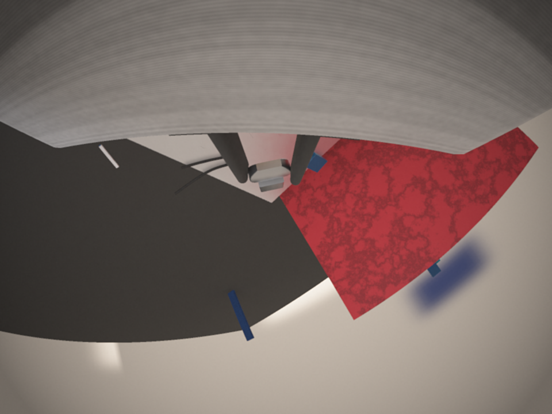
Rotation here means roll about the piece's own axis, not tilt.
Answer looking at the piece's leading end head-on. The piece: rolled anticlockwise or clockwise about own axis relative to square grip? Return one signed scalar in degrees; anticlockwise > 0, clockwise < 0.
-14.4
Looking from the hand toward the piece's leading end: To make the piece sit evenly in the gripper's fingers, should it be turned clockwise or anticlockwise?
Clockwise
